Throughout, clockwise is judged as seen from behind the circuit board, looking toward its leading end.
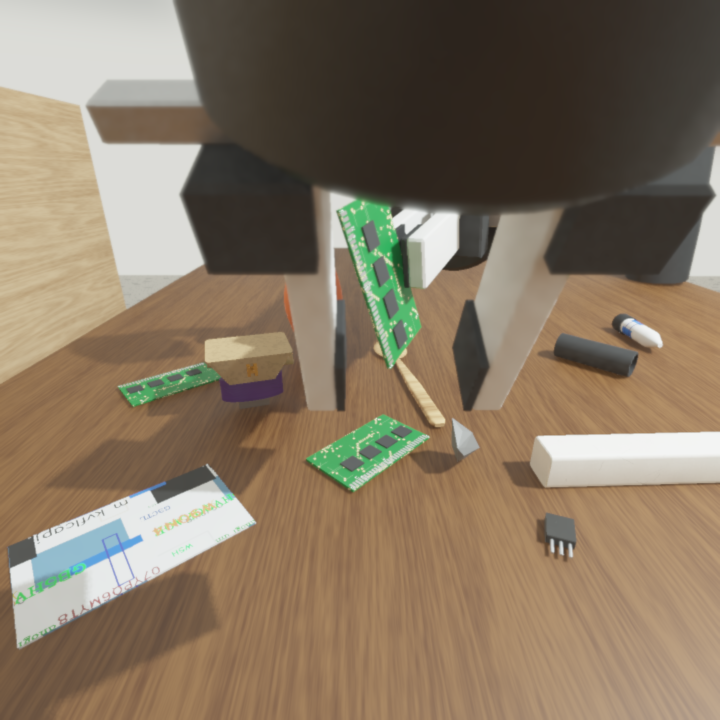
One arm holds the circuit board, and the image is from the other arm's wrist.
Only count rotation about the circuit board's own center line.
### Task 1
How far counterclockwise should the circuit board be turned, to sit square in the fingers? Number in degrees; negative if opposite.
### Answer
13
